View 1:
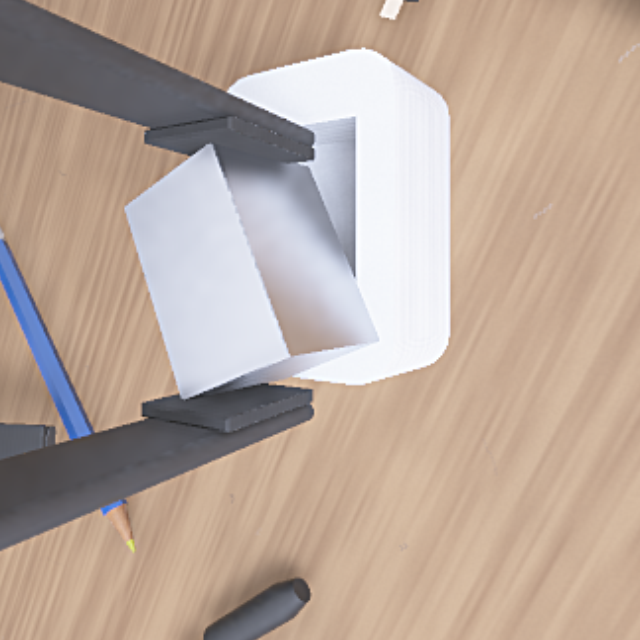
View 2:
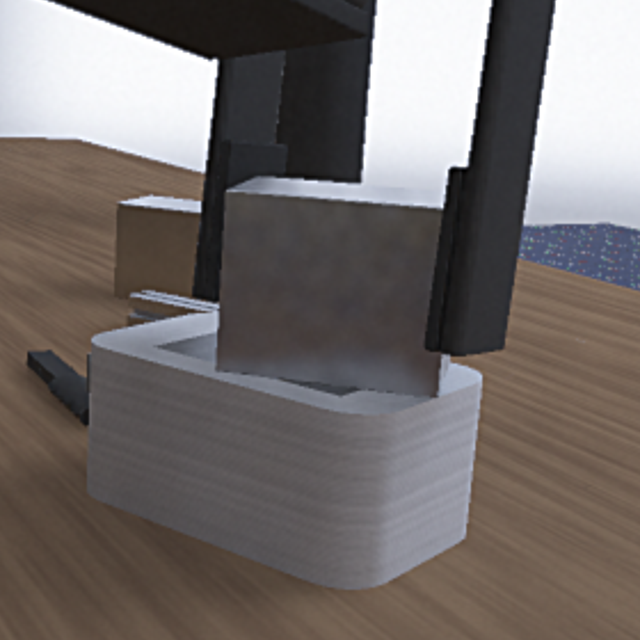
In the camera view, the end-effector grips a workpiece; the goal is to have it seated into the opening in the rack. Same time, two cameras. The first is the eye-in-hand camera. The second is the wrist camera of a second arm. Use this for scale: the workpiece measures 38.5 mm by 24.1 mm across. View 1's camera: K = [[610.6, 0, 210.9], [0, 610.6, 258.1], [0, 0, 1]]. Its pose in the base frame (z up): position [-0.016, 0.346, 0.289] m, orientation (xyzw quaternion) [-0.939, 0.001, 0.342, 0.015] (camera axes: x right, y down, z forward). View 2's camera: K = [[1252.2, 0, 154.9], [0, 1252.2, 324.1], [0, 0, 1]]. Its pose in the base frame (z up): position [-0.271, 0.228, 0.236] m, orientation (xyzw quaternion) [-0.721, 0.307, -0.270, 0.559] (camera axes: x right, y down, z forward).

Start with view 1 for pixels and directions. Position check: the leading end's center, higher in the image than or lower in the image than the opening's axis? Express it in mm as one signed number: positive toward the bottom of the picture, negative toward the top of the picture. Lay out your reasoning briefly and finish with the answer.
Leading end at [296, 274], opening at [296, 225]
Gap along the axis ≈ 0.2 mm
Pushed straight in, it lands at [297, 274]
Its miss has a component of 49.2 px toward the bottom of the picture
Scale that way ≈ 4.72 px/mm
Offset = 49.2 / 4.72 = 10.4 mm
Answer: 10.4
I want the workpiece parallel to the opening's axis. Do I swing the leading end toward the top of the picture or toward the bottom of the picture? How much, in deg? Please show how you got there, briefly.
Leading end at [296, 274]
30 mm back along its center line: [204, 272]
If it were straight, that would be at [204, 272]
The difference has a component of 0.0 px toward the top of the picture
At about 5.75 px/mm, that's 0.0 / 5.75 = 0.0 mm
Its back end leans asin(0.0 / 30) = 0° that way
Answer: 0 deg
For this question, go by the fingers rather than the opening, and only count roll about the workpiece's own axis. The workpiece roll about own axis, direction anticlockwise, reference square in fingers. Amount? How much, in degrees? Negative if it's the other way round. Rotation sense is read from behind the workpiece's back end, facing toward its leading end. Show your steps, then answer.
Across its leading end, its midline runs from [266, 194] to [329, 361]
Square in the fingers, that would run from [297, 183] to [296, 365]
So it's rolled about 24° anticlockwise
Answer: 24
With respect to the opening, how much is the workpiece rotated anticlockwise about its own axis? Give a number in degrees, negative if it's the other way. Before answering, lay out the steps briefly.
Across its leading end, its midline runs from [266, 194] to [329, 361]
Matched to the opening, that would run from [297, 183] to [296, 365]
So it's rolled about 24° anticlockwise
Answer: 24
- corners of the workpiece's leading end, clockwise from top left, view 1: [227, 219], [309, 167], [380, 340], [283, 379]
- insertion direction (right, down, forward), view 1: [0.64, 0.03, 0.77]
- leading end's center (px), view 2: [335, 368]
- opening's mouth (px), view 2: [287, 357]
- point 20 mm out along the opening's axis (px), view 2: [294, 251]
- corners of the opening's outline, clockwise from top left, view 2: [152, 346], [243, 325], [425, 368], [340, 396]
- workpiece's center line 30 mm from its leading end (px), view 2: [348, 202]
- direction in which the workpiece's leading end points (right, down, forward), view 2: [-0.05, 0.97, 0.23]
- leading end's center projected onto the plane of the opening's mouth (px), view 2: [335, 369]
